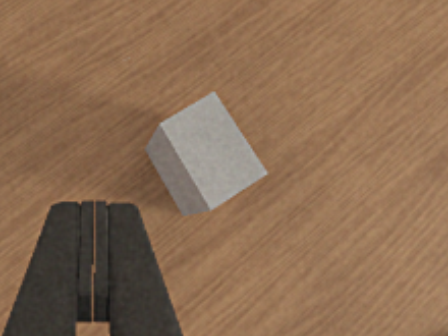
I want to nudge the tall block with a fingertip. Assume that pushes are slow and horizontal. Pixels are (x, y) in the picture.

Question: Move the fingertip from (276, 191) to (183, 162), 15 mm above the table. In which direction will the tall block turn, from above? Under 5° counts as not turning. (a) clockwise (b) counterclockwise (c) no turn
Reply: a
